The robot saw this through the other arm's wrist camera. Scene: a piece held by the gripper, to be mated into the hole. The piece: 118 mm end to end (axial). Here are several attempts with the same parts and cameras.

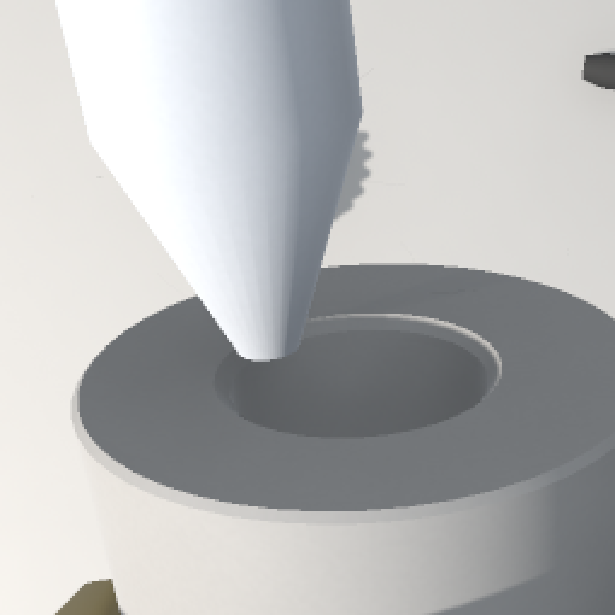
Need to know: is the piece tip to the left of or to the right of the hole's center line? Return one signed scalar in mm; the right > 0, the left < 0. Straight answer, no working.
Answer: -9
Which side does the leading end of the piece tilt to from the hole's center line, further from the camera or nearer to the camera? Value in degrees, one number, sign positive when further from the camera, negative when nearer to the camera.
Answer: -2

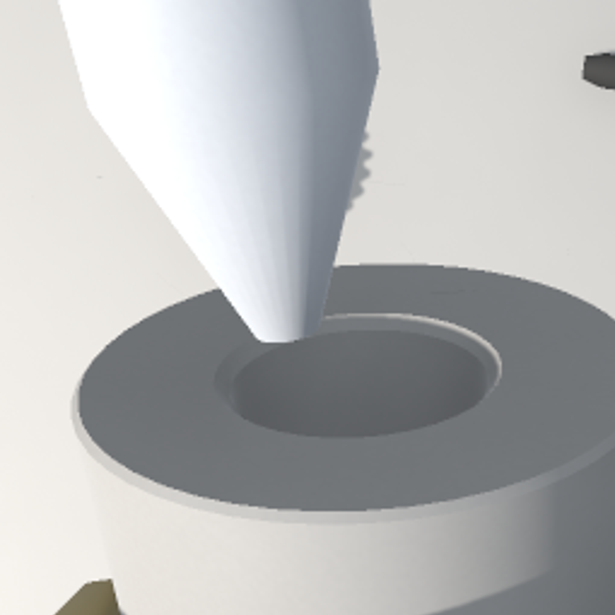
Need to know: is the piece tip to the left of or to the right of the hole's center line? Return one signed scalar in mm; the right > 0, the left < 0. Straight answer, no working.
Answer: -7
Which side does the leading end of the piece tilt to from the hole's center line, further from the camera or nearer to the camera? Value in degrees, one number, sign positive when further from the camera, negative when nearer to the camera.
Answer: -3

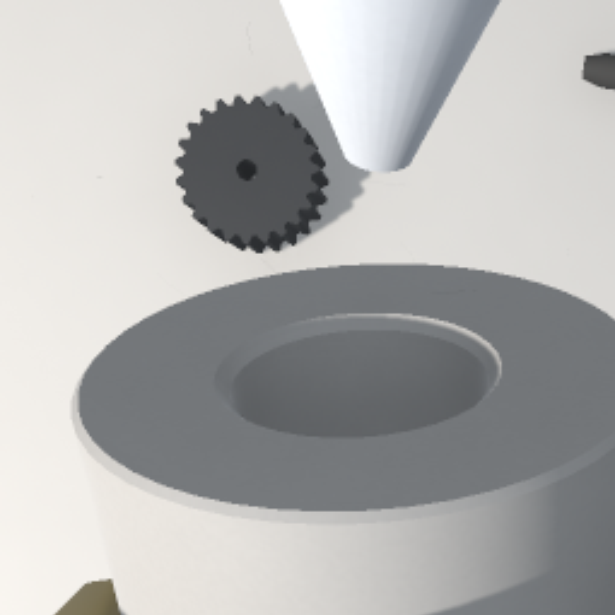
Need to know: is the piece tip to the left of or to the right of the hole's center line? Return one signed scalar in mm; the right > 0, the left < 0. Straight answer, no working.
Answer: 4
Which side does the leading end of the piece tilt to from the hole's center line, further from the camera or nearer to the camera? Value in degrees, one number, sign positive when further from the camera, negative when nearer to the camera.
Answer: 12

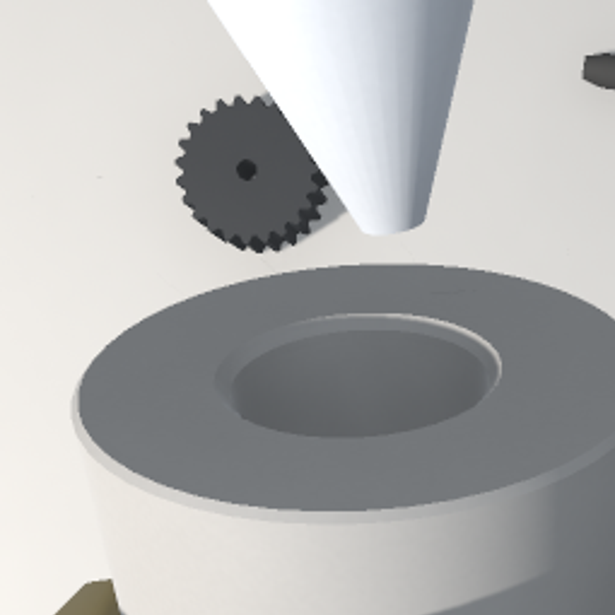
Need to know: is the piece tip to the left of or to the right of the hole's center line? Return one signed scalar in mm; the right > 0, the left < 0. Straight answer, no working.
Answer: 5
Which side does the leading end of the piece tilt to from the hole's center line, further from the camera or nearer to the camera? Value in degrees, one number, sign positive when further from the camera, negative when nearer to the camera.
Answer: -3

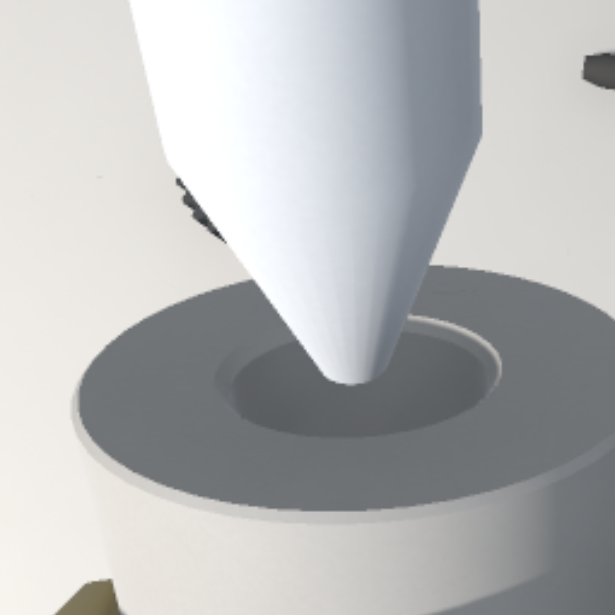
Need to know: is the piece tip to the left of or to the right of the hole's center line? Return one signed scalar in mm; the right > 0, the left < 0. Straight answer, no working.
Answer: 0
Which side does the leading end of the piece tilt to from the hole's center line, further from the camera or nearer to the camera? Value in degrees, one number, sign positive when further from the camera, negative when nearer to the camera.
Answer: 11

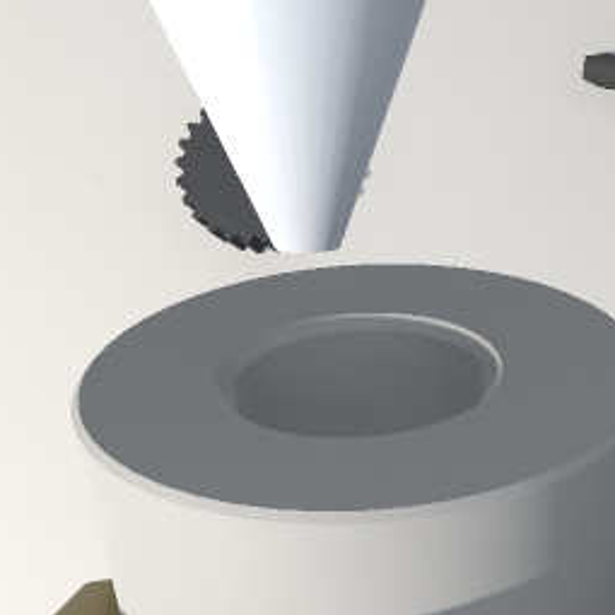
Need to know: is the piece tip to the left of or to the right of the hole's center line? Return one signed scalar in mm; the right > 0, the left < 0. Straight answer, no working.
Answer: -4
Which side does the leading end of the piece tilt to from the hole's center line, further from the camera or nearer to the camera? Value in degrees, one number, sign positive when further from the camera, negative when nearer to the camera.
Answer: -10

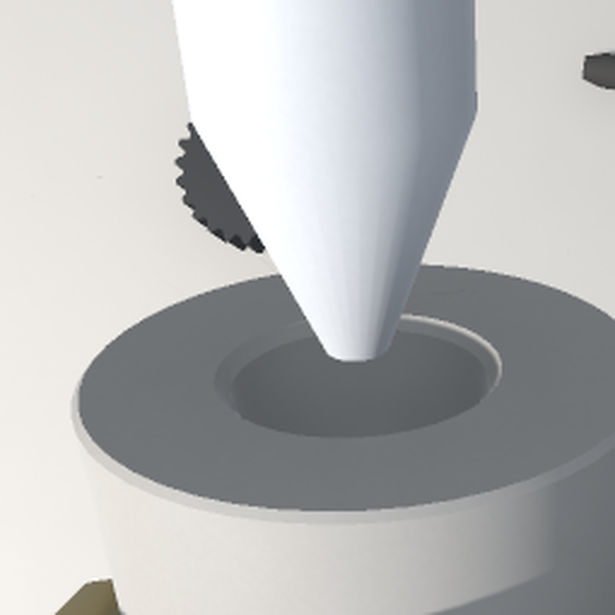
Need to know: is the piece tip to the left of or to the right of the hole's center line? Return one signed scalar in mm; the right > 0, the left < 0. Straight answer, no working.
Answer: 0
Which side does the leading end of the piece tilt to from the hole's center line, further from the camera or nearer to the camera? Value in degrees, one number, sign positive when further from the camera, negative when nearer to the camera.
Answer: 0

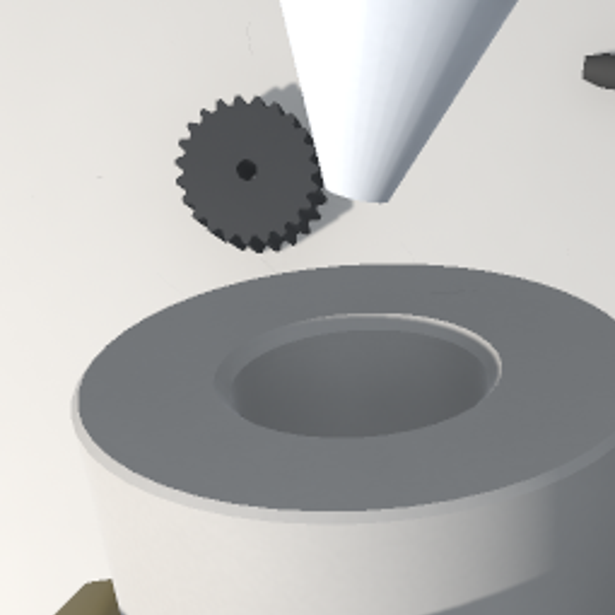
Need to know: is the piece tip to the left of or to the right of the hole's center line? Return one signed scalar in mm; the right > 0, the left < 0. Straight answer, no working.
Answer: 1
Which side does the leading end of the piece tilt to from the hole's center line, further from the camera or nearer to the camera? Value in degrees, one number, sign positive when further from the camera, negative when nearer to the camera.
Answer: -6
